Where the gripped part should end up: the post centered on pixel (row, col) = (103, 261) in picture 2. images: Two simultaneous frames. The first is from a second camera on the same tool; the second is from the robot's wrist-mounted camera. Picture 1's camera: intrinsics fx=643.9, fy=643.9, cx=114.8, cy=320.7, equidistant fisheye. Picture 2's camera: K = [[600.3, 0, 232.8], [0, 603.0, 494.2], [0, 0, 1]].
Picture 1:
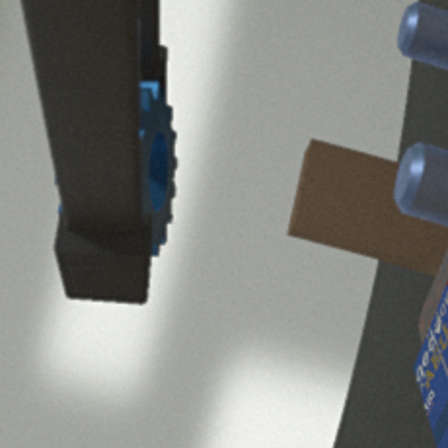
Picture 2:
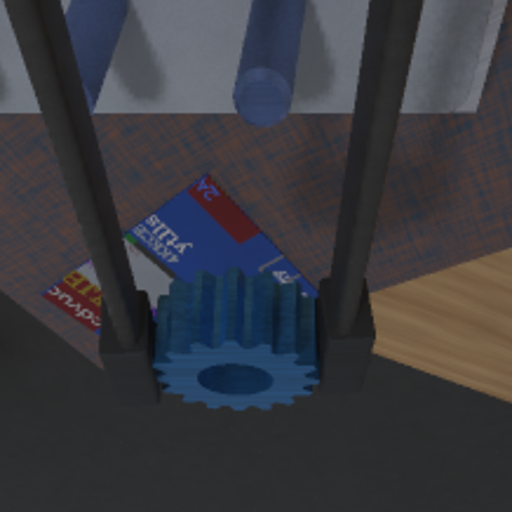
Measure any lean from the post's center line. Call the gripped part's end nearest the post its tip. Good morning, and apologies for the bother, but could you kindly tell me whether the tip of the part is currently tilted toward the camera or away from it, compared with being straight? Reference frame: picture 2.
Toward

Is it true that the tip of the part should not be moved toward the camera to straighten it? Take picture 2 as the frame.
Yes

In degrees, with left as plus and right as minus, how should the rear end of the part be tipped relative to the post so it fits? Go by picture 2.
+6°

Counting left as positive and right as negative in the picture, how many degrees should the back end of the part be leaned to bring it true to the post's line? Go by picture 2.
6°

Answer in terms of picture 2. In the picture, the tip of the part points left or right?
left

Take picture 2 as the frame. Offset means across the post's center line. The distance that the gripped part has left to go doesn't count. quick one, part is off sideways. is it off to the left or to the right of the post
to the right

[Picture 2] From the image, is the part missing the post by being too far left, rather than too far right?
No

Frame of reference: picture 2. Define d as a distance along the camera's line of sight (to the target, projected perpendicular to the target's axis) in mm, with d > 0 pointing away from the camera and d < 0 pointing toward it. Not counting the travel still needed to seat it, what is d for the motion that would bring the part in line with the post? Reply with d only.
-17

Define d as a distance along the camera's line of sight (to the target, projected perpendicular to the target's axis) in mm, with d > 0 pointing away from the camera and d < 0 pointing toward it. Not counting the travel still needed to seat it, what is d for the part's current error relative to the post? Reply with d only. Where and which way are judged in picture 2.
17
